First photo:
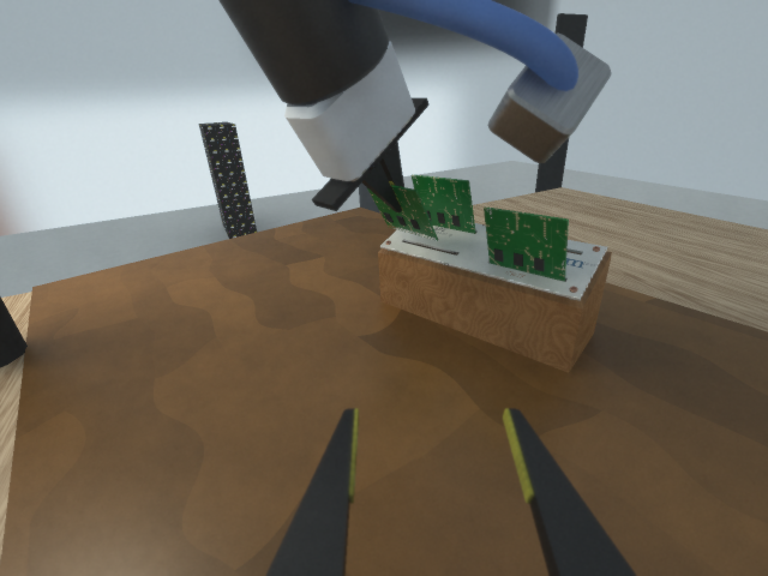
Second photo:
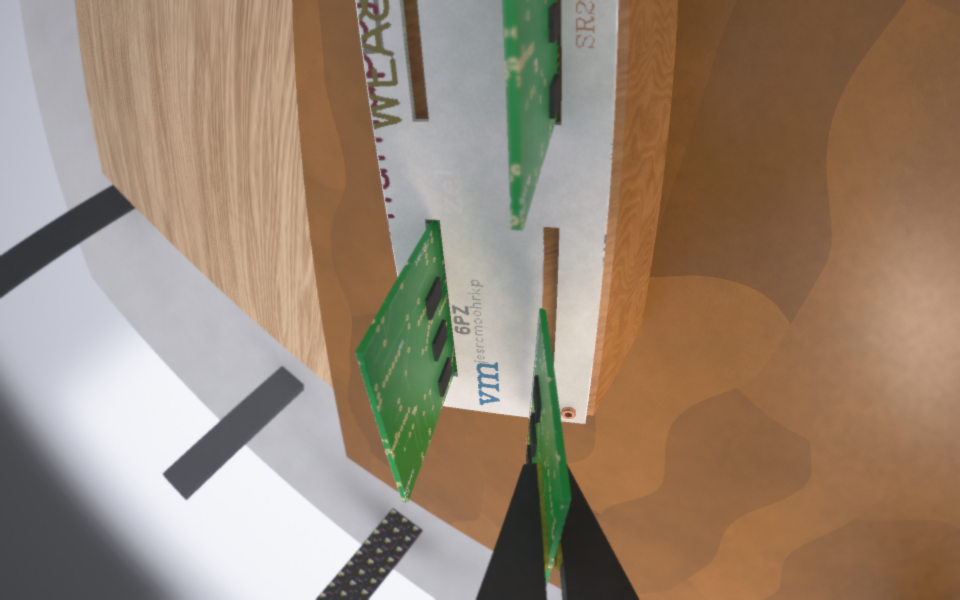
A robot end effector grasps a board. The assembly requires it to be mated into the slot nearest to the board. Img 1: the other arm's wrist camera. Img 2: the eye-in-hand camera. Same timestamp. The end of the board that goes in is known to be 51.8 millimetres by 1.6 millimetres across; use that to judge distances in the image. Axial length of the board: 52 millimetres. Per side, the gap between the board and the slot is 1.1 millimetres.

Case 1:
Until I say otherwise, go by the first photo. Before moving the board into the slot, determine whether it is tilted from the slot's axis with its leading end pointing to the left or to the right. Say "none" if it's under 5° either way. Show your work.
Leading end at (412, 233)
20 mm back along its center line: (403, 216)
If it were straight, that would be at (406, 212)
The difference has a component of 3.8 px to the left
At about 1.28 px/mm, that's 3.8 / 1.28 = 3.0 mm
Its tail end leans asin(3.0 / 20) = 9° that way, so its leading end points to the right
=> right
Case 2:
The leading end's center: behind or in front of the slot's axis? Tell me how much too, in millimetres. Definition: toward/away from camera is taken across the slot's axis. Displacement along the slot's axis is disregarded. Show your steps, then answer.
The first photo: leading end at (412, 233), slot at (429, 246)
The second photo: leading end at (535, 382), slot at (549, 317)
Let g be the gap along the axis, d the offset away from the first photo's camera, and s the offset to the right in the first photo
s ≈ -10.5 mm
In the first photo it looks 13.9 mm out along the axis: 0.81 g + 0.59 d + 0.01 s = 13.9
In the second photo it looks -0.3 mm across the axis (right is positive): -0.66 d - 0.76 s = -0.3
Solving: g = 8.2 mm, d = 12.5 mm
=> 12.5 mm behind
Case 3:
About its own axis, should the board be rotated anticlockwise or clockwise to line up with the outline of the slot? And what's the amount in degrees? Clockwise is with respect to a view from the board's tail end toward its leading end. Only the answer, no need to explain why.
3° anticlockwise
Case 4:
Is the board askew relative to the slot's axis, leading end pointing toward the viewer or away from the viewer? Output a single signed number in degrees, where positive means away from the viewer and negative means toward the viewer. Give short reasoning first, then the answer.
If it were straight, the board would be seen about 57° from end-on
It's seen about 48° from end-on
Its tail end leans 57 - 48 = 9° toward the viewer, so its leading end points away from the viewer
=> +9
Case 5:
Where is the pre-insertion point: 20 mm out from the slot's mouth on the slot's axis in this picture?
(424, 226)
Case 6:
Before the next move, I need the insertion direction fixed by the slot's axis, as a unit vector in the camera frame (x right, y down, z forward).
[0.25, 0.73, 0.63]
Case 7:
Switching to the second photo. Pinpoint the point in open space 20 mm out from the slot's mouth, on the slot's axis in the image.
(538, 372)
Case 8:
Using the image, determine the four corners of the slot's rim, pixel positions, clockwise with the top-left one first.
(543, 226), (559, 227), (552, 388), (539, 386)
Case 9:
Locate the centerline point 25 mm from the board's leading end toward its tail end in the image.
(542, 458)
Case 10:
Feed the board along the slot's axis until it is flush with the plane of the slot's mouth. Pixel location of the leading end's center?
(539, 360)
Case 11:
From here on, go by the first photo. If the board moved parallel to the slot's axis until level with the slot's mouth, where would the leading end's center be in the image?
(414, 241)
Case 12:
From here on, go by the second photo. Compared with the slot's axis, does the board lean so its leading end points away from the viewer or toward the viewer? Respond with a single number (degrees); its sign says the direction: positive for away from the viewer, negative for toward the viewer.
+1
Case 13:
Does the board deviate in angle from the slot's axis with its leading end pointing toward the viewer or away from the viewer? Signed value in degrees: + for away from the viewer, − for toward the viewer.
+1
